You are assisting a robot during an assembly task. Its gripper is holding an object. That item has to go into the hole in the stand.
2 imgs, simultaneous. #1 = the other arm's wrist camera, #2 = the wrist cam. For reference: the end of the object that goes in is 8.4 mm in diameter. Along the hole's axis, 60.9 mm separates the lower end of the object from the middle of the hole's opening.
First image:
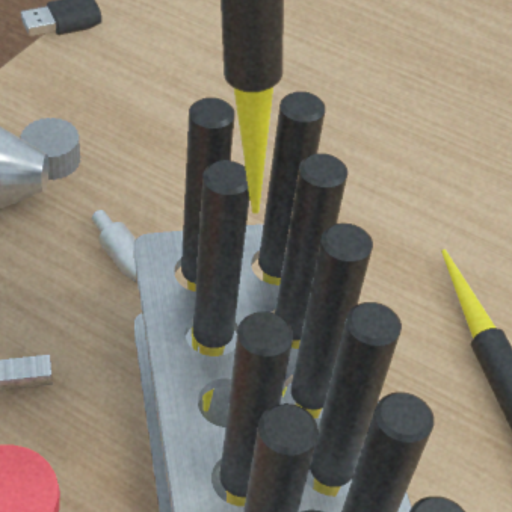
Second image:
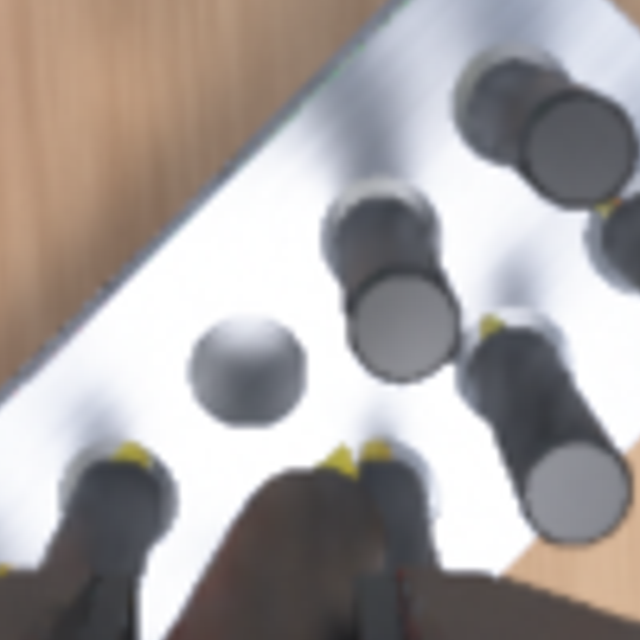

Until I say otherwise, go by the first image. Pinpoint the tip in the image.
[255, 211]
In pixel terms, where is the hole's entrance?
[226, 402]
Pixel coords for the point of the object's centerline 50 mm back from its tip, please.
[252, 27]
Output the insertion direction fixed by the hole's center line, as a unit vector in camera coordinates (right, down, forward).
[-0.03, 0.63, 0.77]
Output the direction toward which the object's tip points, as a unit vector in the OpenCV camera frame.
[0.07, 0.61, 0.79]
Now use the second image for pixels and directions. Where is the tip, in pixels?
[342, 451]
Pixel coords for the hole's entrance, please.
[248, 372]
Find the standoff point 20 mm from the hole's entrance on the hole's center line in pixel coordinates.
[243, 406]
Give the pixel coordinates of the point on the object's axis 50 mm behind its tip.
[297, 569]
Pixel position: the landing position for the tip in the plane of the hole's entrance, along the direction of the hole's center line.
[334, 335]
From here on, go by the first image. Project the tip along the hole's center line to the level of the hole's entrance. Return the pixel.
[235, 368]
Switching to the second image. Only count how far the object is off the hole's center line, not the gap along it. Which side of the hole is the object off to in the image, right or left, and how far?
Right, 10.4 mm
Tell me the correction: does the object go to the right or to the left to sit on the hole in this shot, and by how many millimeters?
To the left, 10.4 millimeters
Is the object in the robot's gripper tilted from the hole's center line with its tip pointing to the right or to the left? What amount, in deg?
Right, 4.4°
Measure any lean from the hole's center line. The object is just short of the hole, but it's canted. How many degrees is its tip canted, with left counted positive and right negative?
-4.4°
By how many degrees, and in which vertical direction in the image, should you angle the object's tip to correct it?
3.9° up
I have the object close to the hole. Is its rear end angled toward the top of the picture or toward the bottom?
Top
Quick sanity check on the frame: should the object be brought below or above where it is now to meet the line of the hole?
Below
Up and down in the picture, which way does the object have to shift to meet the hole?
Down
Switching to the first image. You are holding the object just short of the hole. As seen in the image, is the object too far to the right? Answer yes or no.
Yes
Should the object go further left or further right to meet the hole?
left
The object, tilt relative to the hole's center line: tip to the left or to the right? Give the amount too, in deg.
Right, 5.6°
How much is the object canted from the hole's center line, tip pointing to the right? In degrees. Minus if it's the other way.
5.6
